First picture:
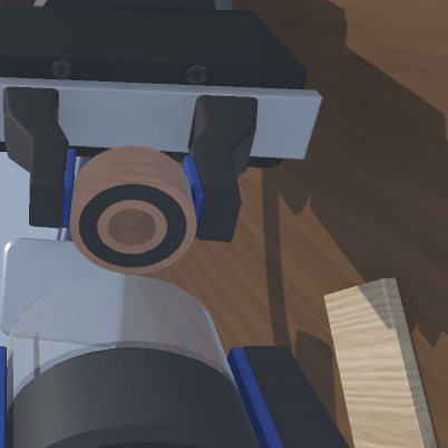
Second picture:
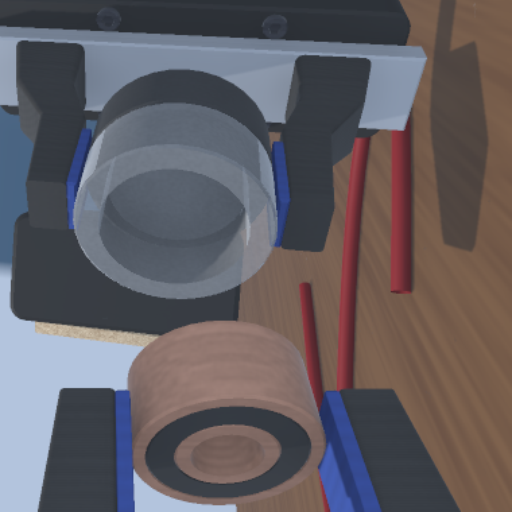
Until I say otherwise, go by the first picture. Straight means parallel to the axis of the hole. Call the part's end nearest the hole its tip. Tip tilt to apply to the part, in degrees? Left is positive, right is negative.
-8°
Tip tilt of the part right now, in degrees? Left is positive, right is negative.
+8°
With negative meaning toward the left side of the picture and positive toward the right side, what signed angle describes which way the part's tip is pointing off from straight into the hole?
-8°
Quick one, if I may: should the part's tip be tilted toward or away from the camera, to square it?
Away
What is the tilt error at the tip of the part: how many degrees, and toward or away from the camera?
3° toward the camera
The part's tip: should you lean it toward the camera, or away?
away
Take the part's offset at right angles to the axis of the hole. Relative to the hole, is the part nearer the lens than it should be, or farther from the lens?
Nearer
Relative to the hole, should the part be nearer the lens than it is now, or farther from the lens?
Farther
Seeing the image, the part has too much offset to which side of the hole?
The right
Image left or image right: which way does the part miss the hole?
Image right
